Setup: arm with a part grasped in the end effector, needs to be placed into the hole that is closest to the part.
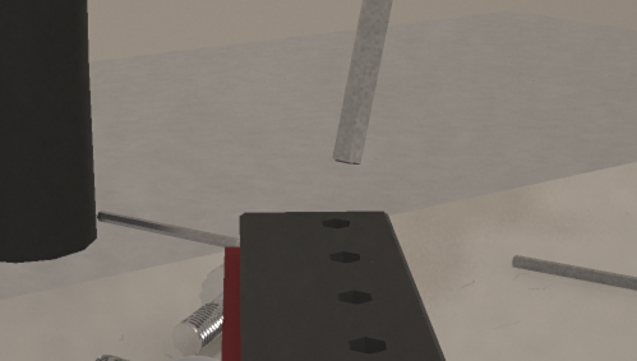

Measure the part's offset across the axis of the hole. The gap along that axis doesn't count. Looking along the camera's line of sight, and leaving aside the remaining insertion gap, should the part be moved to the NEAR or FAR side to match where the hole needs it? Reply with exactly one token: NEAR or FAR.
NEAR
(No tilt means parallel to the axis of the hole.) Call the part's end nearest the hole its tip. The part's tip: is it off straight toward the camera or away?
Toward, by 9.1°.
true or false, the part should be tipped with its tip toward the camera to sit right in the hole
false
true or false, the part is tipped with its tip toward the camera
true
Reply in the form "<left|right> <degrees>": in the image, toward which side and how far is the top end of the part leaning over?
right 9.3
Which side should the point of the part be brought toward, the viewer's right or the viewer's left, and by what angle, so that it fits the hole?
The viewer's right, 9.3°
